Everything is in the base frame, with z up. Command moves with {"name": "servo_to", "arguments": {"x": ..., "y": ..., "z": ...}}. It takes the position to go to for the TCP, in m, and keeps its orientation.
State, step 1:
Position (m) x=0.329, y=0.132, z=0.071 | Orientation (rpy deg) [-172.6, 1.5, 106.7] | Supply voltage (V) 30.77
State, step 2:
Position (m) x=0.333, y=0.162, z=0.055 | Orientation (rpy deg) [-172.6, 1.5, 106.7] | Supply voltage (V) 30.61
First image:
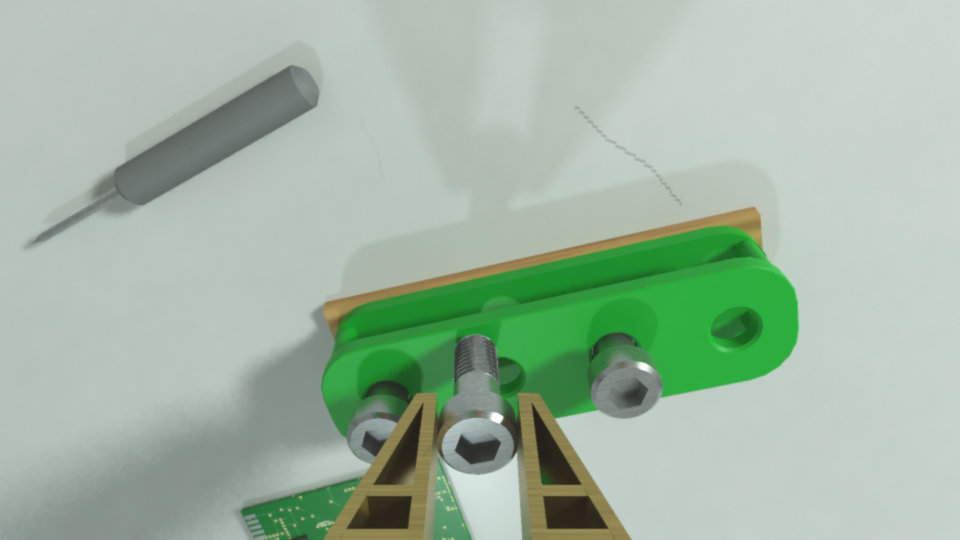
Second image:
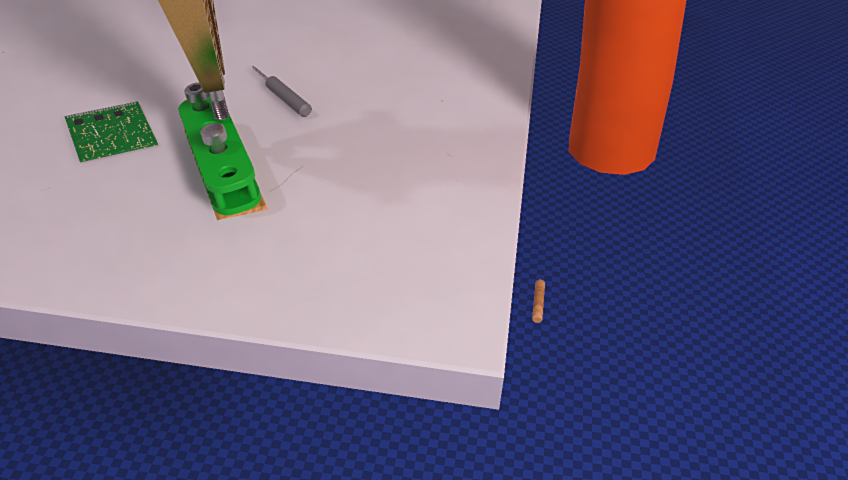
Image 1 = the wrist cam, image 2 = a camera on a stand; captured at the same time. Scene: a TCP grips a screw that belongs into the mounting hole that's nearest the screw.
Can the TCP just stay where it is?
{"name": "servo_to", "arguments": {"x": 0.333, "y": 0.162, "z": 0.055}}
